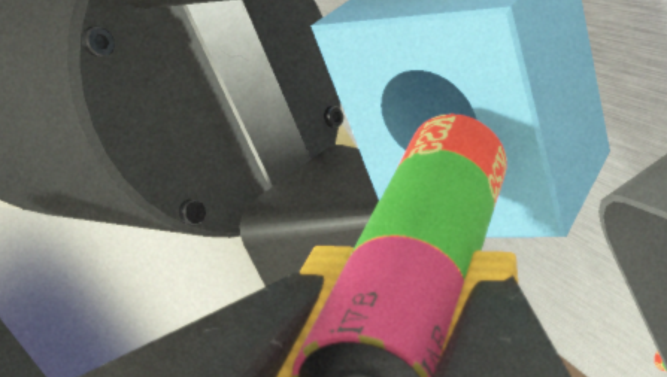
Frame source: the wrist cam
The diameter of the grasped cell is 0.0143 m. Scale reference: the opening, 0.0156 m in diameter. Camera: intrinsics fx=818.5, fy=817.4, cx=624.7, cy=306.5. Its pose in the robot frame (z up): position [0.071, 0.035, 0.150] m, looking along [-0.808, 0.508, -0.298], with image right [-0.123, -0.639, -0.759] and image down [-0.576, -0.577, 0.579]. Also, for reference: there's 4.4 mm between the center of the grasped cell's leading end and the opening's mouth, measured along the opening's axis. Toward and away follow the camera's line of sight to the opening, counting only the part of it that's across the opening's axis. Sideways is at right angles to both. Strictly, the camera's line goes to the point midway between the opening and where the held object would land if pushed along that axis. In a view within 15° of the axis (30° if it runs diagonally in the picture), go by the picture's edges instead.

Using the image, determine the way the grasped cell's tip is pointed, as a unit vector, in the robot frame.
[-0.29, 0.73, -0.62]

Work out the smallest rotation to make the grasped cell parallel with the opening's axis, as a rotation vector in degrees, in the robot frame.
[-11, -2, 2]

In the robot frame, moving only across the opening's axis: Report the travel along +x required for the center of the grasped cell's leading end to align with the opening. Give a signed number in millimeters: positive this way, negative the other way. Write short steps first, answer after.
Move right ≈ -6.9 mm, along [-0.68, -0.68, -0.28]
Move to the far side ≈ 1.5 mm, along [-0.67, 0.44, 0.60]
x: -6.9 × -0.68 + 1.5 × -0.67 = 3.7 mm
Final answer: 3.7

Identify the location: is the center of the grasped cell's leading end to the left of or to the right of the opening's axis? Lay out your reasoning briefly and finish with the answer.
Tip at (459, 157), opening at (429, 119)
Gap along the axis ≈ 4.4 mm
Pushed straight in, it lands at (470, 144)
Its miss has a component of 47.3 px right
Scale that way ≈ 6.85 px/mm
Offset = 47.3 / 6.85 = 6.9 mm
Final answer: right

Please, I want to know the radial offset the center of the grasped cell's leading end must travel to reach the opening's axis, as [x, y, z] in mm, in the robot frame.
[3.7, 5.3, 2.8]

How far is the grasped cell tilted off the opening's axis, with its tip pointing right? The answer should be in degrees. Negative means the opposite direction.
-7

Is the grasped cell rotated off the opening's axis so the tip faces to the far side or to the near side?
far side

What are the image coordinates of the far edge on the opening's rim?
(403, 149)

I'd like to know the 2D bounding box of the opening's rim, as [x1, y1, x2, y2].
[380, 69, 477, 164]

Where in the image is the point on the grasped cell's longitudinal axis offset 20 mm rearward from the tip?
(429, 230)

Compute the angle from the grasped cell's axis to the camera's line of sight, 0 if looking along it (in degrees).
31
